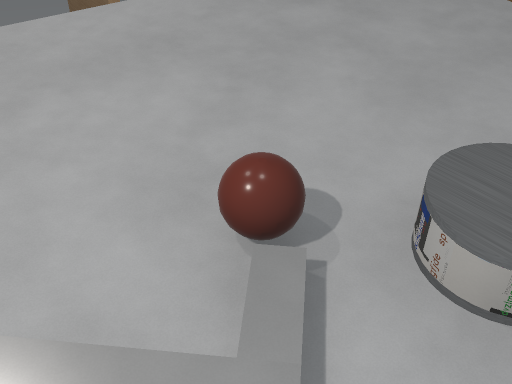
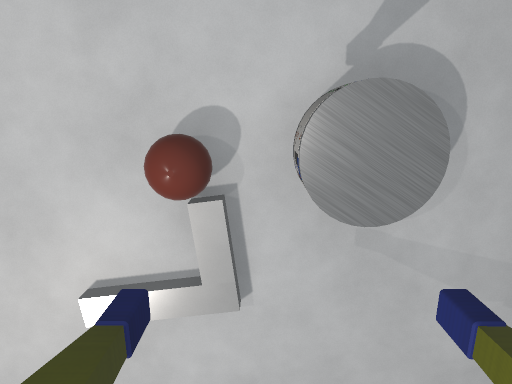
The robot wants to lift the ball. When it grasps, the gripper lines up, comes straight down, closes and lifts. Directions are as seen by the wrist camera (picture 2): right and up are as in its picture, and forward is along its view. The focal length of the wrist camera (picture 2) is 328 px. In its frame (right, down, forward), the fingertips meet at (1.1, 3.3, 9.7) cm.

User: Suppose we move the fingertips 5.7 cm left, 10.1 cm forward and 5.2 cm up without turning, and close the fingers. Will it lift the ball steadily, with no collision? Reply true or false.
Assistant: true
